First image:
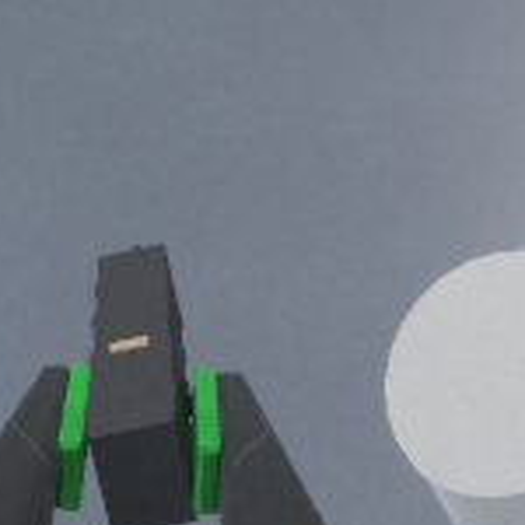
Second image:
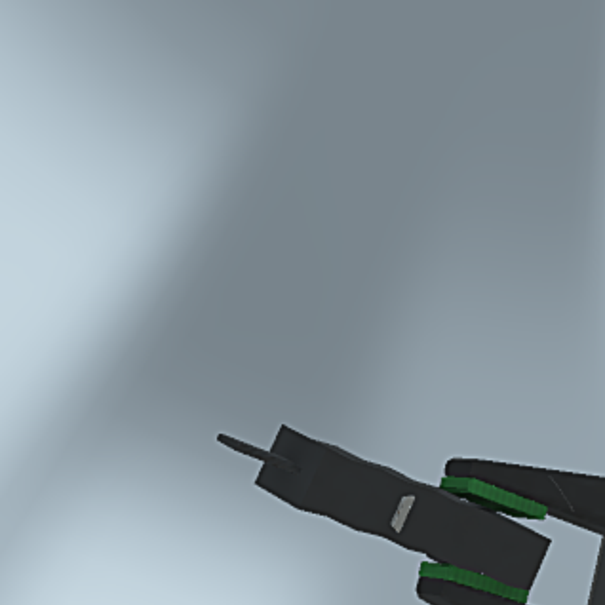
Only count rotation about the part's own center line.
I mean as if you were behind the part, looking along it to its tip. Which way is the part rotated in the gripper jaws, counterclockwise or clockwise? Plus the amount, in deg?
14.8 degrees counterclockwise
